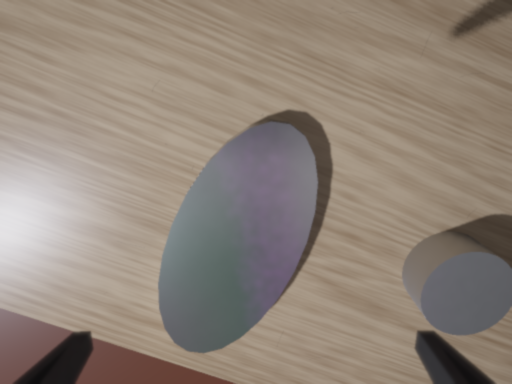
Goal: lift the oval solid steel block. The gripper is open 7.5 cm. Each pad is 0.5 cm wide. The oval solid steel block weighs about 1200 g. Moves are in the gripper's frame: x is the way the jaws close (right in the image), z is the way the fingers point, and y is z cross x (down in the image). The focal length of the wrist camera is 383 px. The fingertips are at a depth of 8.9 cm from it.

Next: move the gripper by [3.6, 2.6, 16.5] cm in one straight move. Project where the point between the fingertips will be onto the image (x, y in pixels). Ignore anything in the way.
[308, 208]

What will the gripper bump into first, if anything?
The oval solid steel block

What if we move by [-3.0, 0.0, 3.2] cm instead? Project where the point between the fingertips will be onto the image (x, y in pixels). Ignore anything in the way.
[157, 272]

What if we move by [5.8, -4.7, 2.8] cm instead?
[471, 122]

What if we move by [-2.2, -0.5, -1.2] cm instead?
[144, 358]
